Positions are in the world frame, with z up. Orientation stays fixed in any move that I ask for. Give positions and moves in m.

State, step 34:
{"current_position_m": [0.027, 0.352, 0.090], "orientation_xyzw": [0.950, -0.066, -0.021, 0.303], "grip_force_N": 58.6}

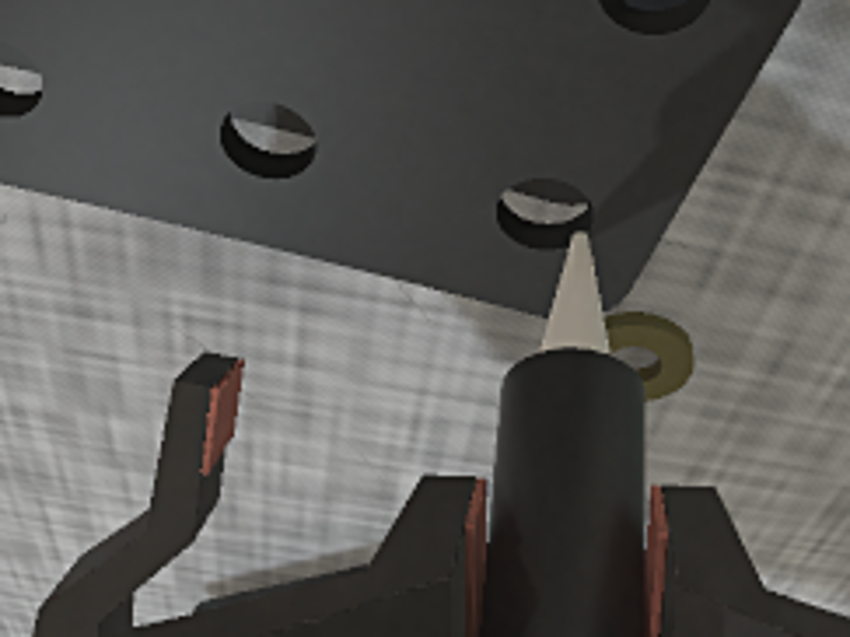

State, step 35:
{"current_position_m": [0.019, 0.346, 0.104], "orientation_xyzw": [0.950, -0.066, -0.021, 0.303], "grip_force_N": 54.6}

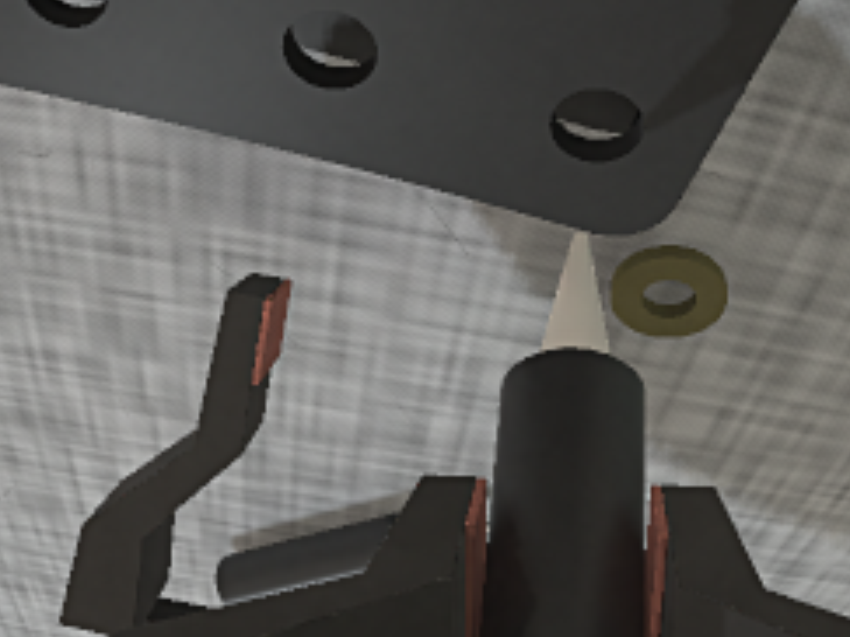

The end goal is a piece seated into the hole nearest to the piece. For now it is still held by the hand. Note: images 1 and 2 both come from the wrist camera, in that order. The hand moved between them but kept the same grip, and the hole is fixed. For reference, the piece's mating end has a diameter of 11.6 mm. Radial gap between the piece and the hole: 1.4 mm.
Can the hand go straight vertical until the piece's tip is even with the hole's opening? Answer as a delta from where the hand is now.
[0.000, 0.000, -0.014]

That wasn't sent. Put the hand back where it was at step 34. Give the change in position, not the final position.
[0.008, 0.006, -0.014]
